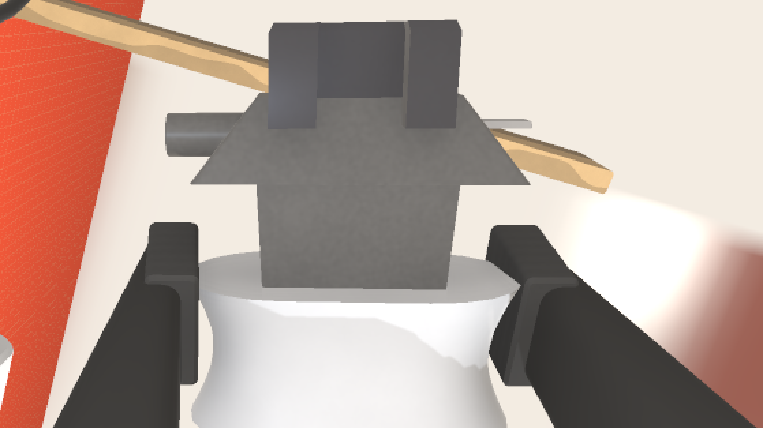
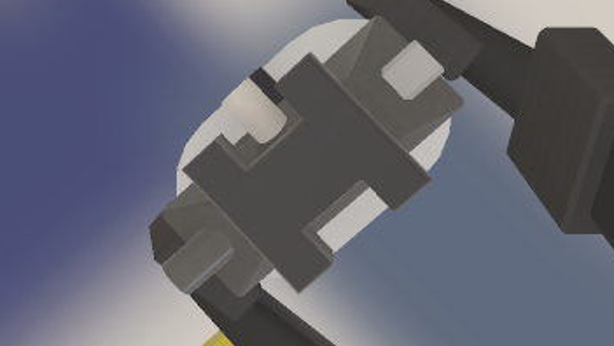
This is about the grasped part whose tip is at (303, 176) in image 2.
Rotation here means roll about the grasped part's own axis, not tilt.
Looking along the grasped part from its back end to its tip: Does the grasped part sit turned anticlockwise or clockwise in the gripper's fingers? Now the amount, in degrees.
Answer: Anticlockwise, 7°
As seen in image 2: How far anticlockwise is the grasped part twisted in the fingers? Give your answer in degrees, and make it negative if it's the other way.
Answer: -7
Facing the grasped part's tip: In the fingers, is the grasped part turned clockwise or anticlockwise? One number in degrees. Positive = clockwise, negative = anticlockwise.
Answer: 7
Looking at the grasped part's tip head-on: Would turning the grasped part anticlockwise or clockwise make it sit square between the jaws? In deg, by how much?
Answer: Anticlockwise, 7°
